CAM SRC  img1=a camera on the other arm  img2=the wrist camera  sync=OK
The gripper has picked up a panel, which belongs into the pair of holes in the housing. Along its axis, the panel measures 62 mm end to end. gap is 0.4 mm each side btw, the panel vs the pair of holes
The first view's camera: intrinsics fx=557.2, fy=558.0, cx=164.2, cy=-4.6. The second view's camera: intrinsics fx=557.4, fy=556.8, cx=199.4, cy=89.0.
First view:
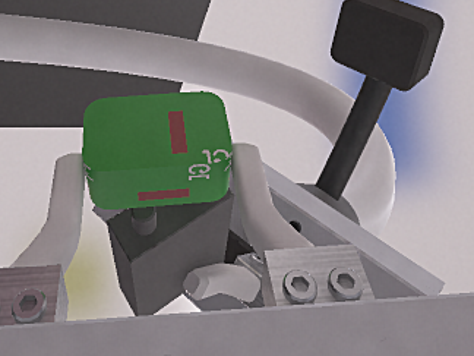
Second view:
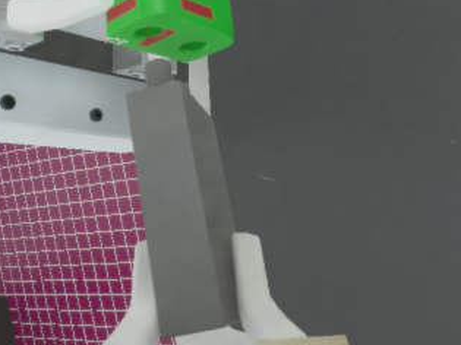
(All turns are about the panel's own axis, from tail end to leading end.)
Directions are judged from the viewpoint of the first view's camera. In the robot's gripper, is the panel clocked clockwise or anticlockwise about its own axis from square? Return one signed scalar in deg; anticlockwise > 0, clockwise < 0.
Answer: -14

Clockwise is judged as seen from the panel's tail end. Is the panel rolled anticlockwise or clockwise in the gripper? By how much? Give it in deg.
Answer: 14° anticlockwise

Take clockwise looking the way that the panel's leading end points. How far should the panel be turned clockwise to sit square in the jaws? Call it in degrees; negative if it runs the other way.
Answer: 14

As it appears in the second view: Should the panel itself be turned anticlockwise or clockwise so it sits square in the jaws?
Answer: clockwise
